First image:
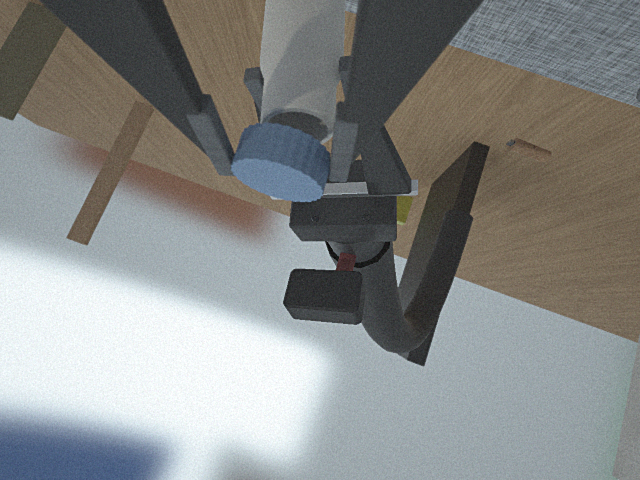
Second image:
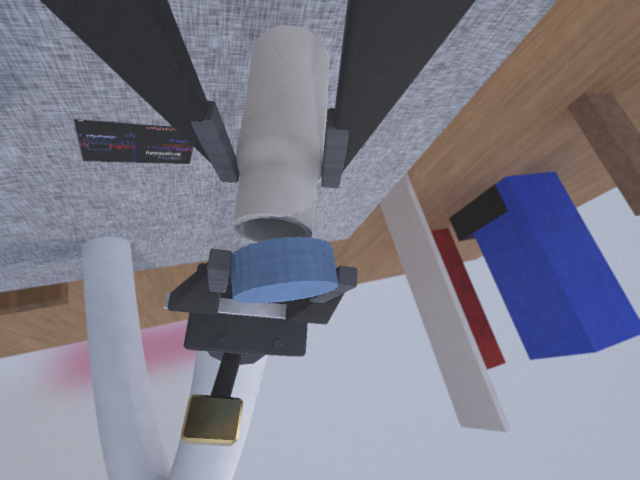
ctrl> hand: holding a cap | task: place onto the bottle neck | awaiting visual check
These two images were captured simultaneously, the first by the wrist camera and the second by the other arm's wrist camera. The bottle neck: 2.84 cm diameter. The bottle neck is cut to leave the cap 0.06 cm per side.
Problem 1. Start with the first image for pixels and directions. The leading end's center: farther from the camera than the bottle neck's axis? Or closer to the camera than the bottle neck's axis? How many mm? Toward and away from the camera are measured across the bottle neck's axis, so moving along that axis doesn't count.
Farther, 2 mm

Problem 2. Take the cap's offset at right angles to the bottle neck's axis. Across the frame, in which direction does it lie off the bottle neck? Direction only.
left

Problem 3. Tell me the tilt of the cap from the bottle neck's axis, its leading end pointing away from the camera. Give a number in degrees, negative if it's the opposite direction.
-1
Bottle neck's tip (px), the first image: (297, 129)
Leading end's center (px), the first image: (286, 150)
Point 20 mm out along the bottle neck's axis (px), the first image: (294, 178)
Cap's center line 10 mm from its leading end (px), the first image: (279, 174)
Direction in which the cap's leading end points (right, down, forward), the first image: [0.23, -0.94, 0.24]
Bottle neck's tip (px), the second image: (273, 232)
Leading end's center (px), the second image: (282, 254)
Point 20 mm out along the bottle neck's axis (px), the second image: (267, 287)
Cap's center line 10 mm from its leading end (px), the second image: (285, 282)
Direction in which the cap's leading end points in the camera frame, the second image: [-0.14, -0.94, 0.31]
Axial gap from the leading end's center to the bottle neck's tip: 8 mm
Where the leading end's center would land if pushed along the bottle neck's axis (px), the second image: (284, 232)
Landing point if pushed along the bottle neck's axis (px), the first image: (288, 131)
